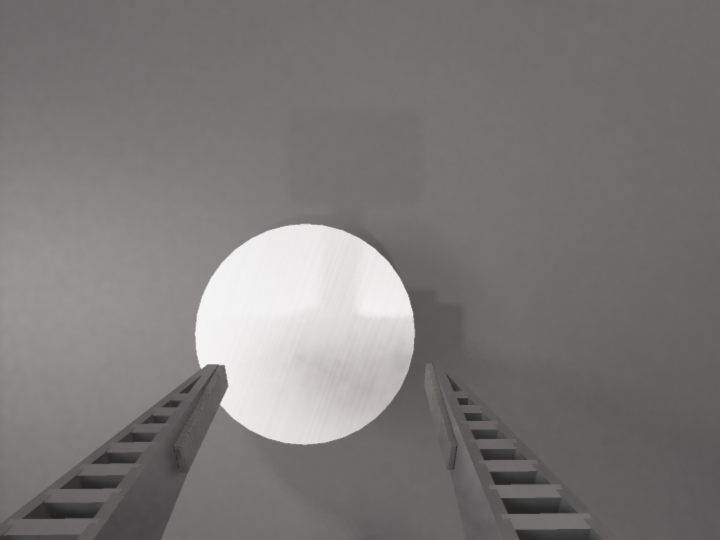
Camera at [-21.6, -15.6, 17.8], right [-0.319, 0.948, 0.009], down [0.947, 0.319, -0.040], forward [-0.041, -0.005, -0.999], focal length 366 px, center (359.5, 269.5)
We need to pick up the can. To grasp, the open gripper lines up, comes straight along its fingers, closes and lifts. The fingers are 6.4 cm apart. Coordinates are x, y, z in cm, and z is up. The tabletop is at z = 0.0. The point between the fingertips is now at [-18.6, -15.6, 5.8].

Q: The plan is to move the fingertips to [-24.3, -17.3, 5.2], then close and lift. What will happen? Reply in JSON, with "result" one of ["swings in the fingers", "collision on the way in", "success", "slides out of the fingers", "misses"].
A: {"result": "misses"}

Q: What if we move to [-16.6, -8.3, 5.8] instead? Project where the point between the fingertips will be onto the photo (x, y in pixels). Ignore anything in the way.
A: [520, 505]

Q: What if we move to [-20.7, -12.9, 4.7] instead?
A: [419, 331]

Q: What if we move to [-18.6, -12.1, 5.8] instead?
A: [428, 408]
